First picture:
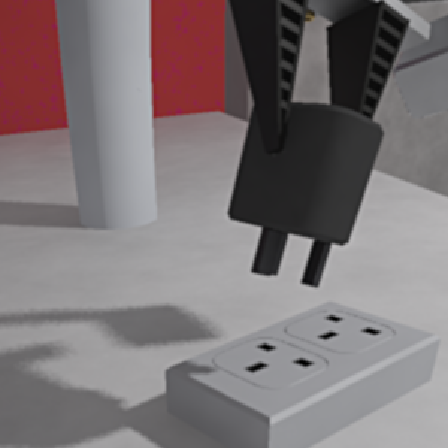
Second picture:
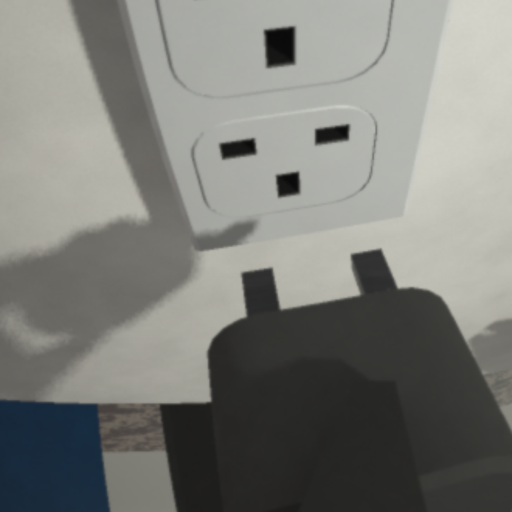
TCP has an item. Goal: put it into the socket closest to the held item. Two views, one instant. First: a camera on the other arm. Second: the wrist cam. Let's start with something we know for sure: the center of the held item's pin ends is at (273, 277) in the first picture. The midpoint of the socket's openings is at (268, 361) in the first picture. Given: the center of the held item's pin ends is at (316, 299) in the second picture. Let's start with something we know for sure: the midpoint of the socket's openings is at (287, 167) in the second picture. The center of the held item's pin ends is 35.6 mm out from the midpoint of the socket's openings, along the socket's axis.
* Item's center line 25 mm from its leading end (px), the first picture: (292, 207)
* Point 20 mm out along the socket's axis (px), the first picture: (271, 316)
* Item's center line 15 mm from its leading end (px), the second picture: (330, 353)
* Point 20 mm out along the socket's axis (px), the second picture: (302, 237)
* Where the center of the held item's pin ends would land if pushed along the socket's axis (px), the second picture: (286, 167)
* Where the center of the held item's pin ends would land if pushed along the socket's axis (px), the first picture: (268, 361)
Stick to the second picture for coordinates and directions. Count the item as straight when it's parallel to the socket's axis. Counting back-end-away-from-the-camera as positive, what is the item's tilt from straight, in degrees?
-21 degrees
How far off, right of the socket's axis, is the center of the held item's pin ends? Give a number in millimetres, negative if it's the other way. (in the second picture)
-0.1
